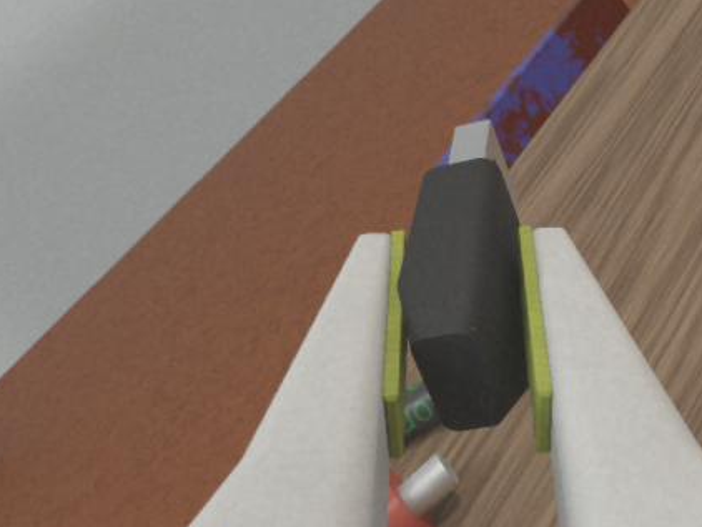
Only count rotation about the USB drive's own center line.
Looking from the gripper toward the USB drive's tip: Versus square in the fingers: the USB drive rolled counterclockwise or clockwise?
Counterclockwise

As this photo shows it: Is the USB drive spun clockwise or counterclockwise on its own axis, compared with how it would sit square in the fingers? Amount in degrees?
Counterclockwise, 16 deg

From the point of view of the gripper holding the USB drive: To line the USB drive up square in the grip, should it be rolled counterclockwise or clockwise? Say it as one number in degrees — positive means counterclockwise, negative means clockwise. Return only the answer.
-16
